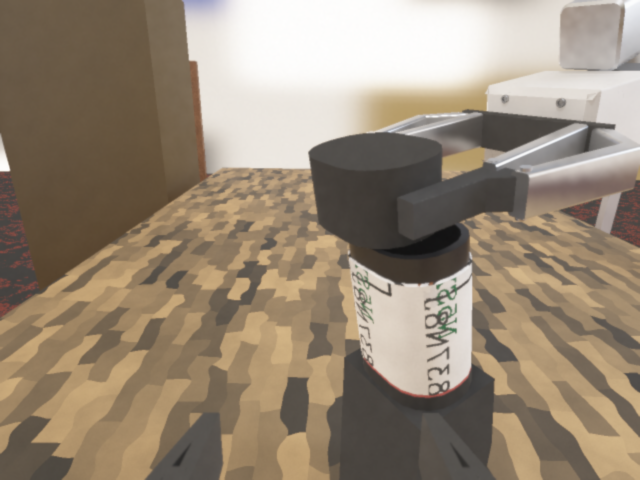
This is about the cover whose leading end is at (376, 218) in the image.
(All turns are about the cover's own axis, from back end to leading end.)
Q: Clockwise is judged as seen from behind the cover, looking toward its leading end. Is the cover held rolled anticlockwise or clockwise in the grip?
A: anticlockwise

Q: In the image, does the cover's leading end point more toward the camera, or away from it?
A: away
